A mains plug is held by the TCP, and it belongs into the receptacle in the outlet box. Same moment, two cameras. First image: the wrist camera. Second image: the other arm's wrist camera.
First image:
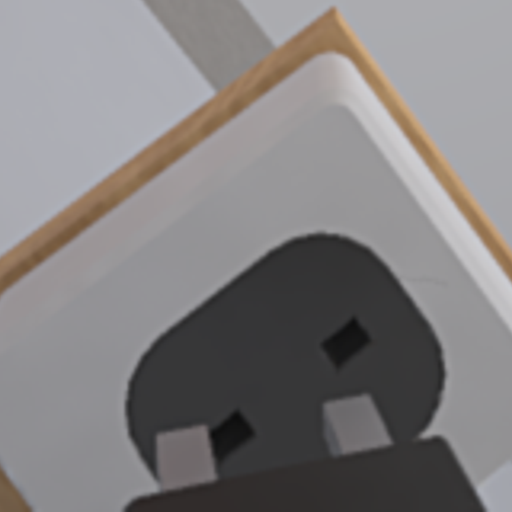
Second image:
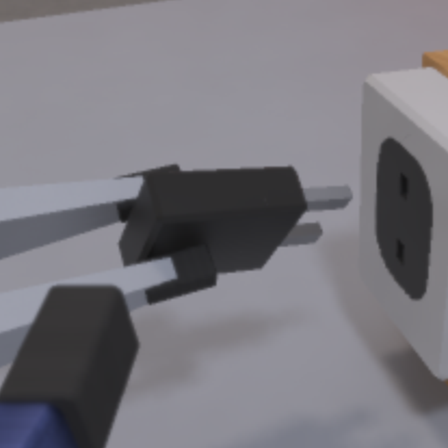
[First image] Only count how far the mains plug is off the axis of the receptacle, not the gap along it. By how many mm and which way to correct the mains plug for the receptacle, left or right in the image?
3 mm right

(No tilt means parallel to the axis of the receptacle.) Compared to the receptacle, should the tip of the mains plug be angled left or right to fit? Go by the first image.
Right.

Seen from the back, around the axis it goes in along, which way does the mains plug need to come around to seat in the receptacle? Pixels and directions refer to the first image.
Counterclockwise

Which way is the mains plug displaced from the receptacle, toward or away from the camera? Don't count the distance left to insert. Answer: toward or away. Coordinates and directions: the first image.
toward

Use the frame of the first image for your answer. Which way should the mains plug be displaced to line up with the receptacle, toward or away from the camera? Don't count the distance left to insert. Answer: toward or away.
away
